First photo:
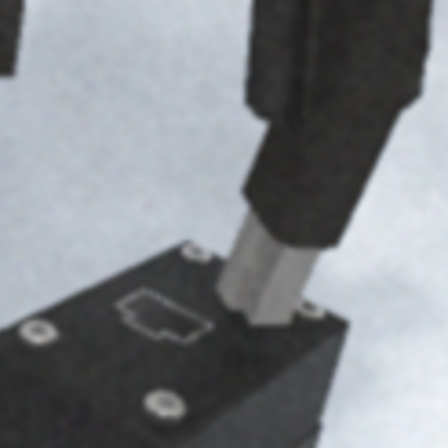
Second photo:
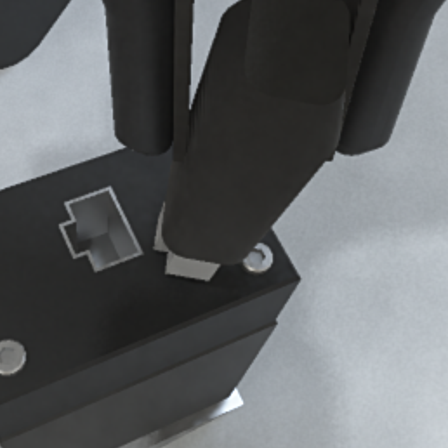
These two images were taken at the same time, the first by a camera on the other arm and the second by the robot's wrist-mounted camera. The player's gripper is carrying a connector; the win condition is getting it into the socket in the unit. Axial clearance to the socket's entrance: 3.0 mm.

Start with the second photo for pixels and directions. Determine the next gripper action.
Tilt the connector's back end 3.7° left and 7.5° away from the camera, pivoting on its tip. Roll it 32.0° counterclockwise, as seen from its back end. Shift the connector 13.7 mm left and 1.7 mm away from the camera. Then slide it straight in.
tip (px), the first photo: (253, 300)
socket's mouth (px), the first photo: (163, 316)
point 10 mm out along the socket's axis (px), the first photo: (177, 256)
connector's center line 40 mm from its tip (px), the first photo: (354, 70)
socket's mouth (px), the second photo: (103, 228)
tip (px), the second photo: (191, 240)
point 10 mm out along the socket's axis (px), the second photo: (103, 196)
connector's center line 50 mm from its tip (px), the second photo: (287, 62)
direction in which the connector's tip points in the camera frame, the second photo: [-0.13, 0.33, 0.94]
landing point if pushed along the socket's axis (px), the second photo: (189, 249)
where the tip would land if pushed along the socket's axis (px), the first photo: (248, 317)

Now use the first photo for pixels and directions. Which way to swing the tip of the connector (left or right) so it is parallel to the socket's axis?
right

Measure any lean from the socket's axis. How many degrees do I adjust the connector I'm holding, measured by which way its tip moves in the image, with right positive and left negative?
7.2°
